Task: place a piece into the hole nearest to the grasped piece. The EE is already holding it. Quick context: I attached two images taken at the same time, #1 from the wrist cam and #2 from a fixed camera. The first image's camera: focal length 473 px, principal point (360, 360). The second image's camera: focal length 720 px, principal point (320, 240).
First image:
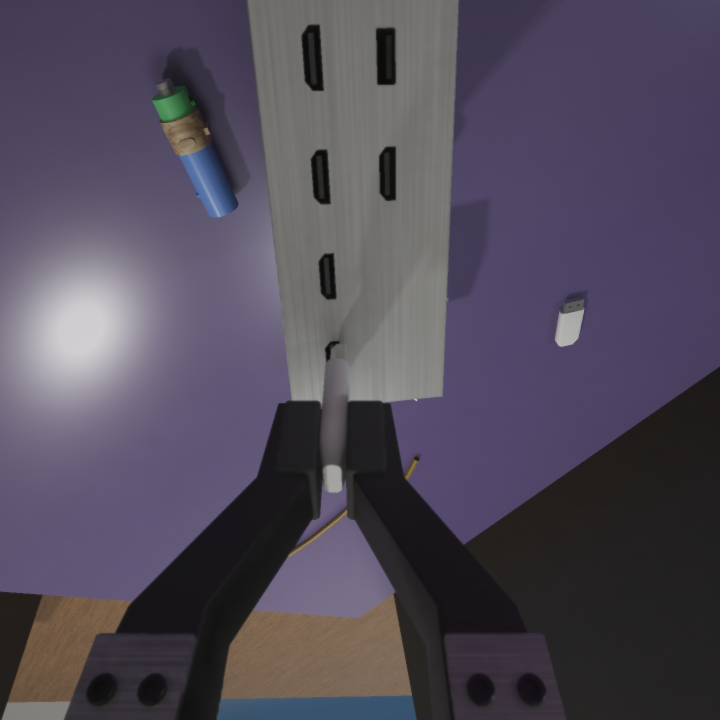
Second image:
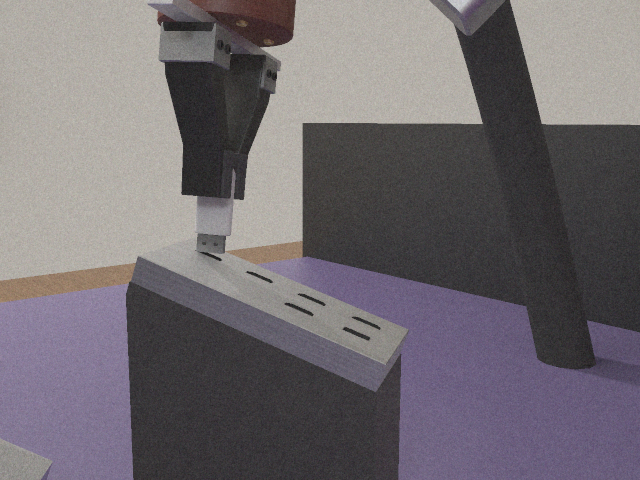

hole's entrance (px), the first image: (333, 361)
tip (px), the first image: (338, 360)
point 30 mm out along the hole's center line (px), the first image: (342, 407)
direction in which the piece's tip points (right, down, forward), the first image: [0.00, -0.66, 0.75]
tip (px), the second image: (211, 252)
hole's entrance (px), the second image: (209, 255)
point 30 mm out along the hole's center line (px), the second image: (226, 198)
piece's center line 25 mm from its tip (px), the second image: (215, 201)
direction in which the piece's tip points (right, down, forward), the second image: [-0.08, 1.00, 0.04]
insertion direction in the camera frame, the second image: [-0.31, 0.92, 0.25]
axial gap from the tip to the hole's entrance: 2.1 mm
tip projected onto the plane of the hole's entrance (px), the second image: (210, 256)
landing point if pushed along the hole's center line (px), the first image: (338, 357)
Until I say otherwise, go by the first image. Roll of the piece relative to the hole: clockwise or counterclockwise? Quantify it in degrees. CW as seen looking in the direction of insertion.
clockwise, 1°
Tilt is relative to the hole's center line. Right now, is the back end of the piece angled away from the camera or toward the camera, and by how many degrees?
Away from the camera, 15 degrees
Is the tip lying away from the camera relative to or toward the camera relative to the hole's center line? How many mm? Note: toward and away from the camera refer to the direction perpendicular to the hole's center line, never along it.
toward, 0.9 mm
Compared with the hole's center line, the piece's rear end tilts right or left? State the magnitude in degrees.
left, 10°
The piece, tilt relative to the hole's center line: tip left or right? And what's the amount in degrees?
right, 10°
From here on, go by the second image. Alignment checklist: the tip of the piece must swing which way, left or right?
left
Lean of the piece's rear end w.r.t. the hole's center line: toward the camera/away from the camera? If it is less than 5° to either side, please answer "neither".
away
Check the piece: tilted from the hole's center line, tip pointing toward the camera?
yes
